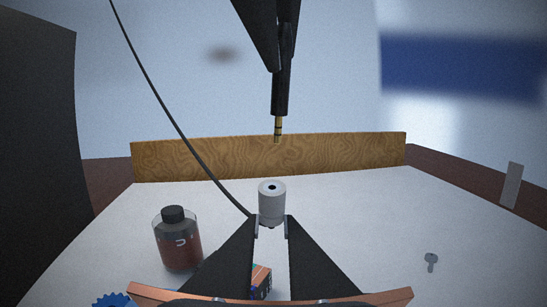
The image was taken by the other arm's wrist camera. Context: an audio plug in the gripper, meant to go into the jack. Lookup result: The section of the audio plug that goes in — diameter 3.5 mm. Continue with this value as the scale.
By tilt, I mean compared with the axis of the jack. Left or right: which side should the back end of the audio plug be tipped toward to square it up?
Left
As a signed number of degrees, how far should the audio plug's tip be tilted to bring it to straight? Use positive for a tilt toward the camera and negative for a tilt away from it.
-4°
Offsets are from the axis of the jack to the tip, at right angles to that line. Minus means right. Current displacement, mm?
-1.9 mm
